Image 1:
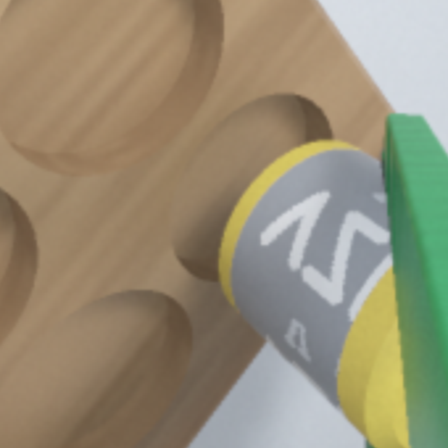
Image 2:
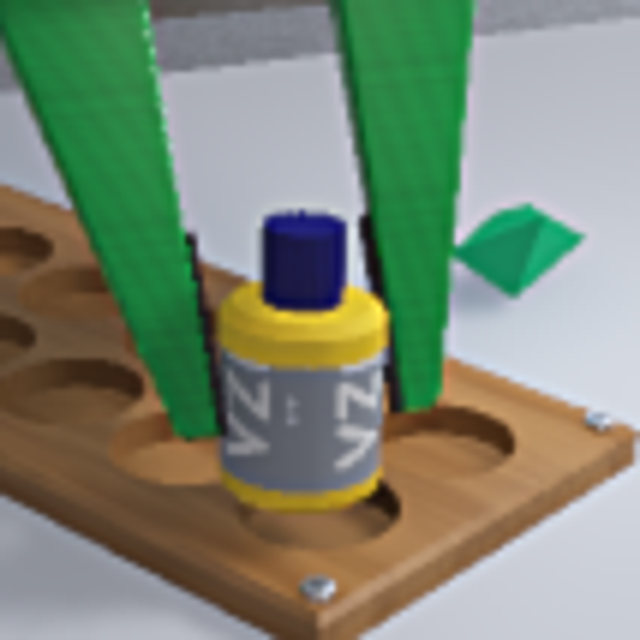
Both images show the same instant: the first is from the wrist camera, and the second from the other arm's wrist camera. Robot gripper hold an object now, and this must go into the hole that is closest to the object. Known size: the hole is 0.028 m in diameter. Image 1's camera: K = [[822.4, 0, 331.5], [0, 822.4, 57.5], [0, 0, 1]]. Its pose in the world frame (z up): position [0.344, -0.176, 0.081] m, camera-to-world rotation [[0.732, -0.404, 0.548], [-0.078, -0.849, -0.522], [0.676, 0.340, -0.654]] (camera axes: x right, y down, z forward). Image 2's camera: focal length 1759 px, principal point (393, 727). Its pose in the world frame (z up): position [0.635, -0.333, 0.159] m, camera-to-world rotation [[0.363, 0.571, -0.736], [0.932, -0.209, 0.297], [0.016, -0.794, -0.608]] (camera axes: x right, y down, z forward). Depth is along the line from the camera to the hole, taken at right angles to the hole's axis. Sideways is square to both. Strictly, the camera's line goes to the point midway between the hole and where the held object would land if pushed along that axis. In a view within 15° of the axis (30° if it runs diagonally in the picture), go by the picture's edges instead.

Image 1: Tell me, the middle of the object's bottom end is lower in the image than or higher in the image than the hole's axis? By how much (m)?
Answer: 0.0009 m lower
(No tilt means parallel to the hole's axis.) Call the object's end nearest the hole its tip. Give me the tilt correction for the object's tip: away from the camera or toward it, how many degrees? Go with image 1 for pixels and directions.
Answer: Toward the camera, 5°
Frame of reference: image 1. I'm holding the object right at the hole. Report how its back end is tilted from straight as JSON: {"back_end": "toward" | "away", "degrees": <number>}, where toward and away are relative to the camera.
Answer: {"back_end": "toward", "degrees": 5}
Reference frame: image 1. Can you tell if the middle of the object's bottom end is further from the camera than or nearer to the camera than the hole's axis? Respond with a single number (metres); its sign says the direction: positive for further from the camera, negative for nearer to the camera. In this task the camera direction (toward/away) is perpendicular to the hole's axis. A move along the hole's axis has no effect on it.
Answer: 0.0041
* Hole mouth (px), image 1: (258, 189)
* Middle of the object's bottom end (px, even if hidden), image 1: (295, 225)
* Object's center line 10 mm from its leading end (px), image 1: (342, 261)
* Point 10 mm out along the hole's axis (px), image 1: (306, 224)
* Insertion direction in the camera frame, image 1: [-0.68, -0.34, 0.65]
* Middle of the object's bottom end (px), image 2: (298, 485)
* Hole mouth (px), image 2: (318, 506)
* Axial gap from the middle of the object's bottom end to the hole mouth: 0.0055 m
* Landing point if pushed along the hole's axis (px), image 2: (299, 514)
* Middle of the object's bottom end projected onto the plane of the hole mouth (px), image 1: (269, 206)
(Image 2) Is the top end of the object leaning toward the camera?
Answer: No
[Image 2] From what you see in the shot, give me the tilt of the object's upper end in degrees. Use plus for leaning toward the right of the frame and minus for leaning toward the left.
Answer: 2°
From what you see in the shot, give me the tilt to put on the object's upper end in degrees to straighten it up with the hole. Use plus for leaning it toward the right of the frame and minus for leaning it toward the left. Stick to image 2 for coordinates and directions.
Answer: -2°
